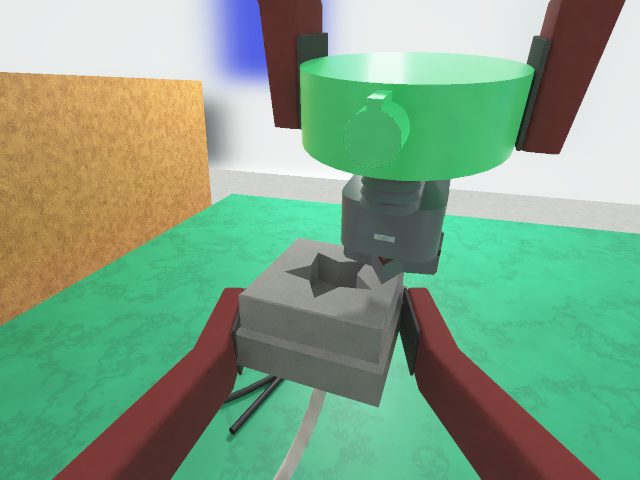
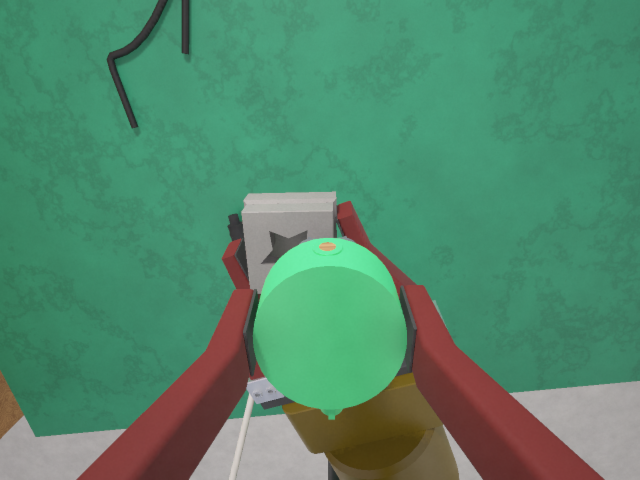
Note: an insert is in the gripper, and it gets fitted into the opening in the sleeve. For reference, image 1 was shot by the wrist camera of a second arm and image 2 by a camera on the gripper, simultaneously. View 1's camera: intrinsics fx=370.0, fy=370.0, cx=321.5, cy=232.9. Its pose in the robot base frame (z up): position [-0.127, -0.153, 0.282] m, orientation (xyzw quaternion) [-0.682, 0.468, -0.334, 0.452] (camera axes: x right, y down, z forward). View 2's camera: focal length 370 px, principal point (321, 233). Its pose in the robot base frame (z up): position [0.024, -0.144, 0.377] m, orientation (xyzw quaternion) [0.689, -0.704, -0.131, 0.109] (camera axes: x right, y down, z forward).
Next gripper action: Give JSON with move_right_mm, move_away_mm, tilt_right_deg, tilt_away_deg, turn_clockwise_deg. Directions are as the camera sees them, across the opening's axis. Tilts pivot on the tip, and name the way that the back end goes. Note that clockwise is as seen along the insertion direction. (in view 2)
{"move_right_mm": -15.7, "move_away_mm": 4.2, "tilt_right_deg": -2, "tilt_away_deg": -6, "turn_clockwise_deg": 0}
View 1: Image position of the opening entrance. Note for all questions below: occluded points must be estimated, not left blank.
(331, 273)
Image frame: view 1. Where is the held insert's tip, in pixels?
(390, 258)
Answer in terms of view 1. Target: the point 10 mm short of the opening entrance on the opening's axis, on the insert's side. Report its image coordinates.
(332, 241)
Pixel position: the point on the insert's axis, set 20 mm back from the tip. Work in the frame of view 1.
(398, 189)
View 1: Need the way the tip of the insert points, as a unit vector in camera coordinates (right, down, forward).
[0.00, 0.86, 0.51]
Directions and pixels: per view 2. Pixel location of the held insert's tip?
(327, 257)
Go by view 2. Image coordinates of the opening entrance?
(289, 254)
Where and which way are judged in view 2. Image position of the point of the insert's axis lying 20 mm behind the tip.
(328, 287)
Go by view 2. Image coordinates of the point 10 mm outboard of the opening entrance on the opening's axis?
(287, 265)
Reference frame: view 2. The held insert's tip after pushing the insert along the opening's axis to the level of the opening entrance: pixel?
(327, 250)
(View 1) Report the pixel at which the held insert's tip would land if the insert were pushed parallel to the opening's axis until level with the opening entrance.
(388, 281)
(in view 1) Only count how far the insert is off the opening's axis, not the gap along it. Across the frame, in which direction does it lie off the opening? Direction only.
right
